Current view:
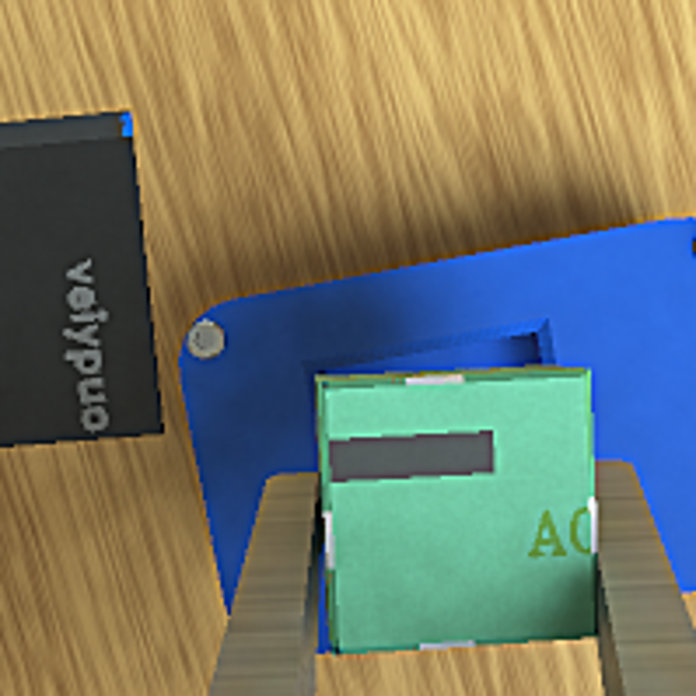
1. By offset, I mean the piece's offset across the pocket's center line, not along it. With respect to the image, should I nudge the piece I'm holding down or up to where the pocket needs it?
down

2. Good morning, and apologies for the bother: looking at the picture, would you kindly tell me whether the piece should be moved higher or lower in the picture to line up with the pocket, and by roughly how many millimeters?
Lower, by 1.1 mm

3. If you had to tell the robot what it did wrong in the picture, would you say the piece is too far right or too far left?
I'd say it's too far left.

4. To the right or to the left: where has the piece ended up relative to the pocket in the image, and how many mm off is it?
To the left, 1.6 mm

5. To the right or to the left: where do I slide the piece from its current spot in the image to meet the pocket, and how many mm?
To the right, 1.6 mm

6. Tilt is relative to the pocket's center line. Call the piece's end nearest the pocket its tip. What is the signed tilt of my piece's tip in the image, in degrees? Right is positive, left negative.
-7°

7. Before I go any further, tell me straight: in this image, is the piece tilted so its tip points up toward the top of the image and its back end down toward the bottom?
No

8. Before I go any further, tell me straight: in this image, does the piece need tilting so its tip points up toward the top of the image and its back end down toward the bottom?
Yes

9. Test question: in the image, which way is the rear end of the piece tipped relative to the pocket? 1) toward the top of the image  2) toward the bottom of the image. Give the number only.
1

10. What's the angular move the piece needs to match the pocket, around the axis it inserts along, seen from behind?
8 degrees counterclockwise

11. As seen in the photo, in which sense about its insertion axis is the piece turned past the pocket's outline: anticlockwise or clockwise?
clockwise
